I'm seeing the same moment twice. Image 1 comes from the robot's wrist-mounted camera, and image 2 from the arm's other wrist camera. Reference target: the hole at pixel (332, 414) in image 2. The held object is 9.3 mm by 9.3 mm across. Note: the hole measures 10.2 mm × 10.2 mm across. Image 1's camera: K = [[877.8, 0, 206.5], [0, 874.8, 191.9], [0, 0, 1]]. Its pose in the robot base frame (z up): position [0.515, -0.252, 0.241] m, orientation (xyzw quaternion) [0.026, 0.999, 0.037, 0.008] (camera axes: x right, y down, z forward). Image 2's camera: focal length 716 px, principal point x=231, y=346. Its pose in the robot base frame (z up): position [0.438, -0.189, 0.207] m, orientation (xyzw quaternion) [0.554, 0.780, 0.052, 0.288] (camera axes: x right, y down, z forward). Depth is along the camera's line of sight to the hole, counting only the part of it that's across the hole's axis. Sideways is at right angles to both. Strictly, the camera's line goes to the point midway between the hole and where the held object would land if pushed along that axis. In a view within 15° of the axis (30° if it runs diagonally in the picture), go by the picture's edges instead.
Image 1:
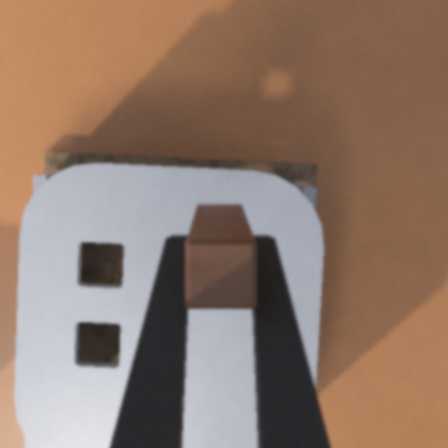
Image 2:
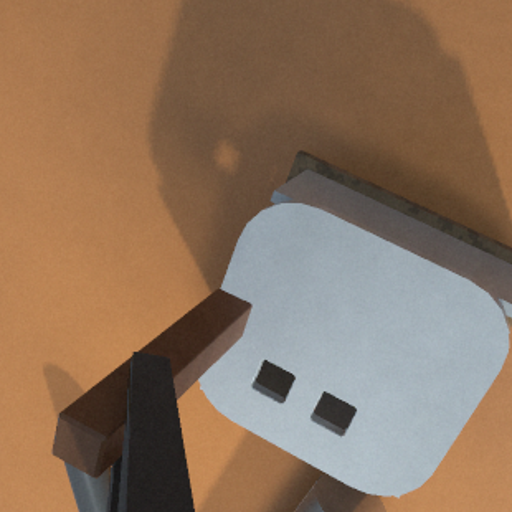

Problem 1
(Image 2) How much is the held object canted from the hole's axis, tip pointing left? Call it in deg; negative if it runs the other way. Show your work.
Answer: Tip at x=230, y=312
50 mm back along its center line: x=116, y=412
If it were straight, that would be at x=119, y=414
The difference has a component of 3.2 px left
At about 5.66 px/mm, that's 3.2 / 5.66 = 0.6 mm
Its tail end leans asin(0.6 / 50) = 1° that way, so its tip points right
Answer: -1

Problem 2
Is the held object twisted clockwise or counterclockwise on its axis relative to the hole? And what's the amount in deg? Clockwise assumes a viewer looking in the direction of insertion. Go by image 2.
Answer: Counterclockwise, 3 degrees

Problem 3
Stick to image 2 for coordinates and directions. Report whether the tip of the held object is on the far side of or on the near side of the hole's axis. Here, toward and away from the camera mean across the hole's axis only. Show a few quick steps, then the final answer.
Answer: Image 2: tip at x=230, y=312, hole at x=332, y=414
Image 1: tip at x=219, y=226, hole at x=97, y=344
Let g be the gap along the axis, d the offset away from image 2's camera, and s the offset to the right in image 2
s ≈ -35.7 mm
In image 2 it looks -8.8 mm out along the axis: 0.55 g + 0.82 d + 0.14 s = -8.8
In image 1 it looks 9.8 mm across the axis (right is positive): -0.97 d + 0.25 s = 9.8
Solving: g = 21.9 mm, d = -19.3 mm
Answer: Near side

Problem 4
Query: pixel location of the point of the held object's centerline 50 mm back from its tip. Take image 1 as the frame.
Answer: x=220, y=262

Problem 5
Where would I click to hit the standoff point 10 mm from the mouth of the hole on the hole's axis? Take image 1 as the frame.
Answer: x=91, y=356

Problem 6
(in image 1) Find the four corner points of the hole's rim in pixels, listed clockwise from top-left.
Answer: x=76, y=321, x=121, y=323, x=119, y=367, x=74, y=365

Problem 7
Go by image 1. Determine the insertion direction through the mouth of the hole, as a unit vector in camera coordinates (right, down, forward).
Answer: [0.01, -0.07, 1.00]

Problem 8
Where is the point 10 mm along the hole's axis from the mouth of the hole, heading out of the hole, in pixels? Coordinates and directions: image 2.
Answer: x=322, y=432

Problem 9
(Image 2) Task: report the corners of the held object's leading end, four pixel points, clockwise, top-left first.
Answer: x=220, y=290, x=250, y=304, x=241, y=333, x=211, y=319

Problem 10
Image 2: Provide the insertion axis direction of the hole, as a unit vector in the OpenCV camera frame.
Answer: [0.39, -0.40, 0.83]

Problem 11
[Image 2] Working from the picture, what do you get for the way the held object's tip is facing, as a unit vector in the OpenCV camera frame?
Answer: [0.40, -0.39, 0.83]

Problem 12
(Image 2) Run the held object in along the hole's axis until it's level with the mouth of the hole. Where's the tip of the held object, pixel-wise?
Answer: x=264, y=281

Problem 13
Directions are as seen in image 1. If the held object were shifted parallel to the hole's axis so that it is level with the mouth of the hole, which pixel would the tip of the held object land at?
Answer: x=219, y=215

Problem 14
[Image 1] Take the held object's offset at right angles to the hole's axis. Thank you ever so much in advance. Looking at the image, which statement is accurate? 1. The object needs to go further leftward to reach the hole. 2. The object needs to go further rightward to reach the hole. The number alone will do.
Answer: 1
